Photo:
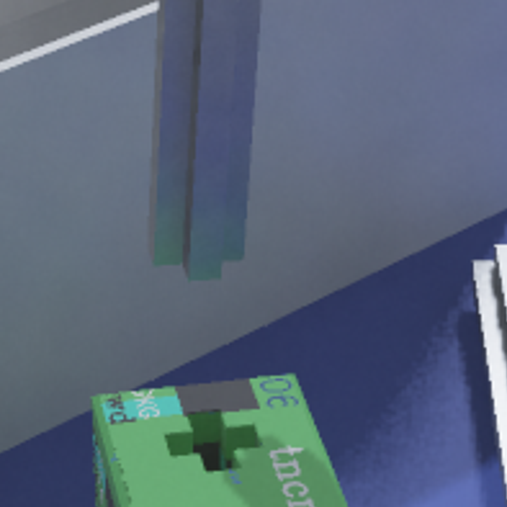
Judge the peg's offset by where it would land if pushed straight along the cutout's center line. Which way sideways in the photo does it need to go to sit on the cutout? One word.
right
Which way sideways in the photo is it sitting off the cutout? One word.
left
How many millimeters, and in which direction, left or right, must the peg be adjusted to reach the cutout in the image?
2 mm, right
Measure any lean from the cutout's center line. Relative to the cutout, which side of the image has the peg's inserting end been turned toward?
Left
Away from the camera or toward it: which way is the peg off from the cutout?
away
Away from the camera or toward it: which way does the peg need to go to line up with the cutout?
toward
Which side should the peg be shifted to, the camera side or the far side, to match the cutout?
The camera side, 11 mm.
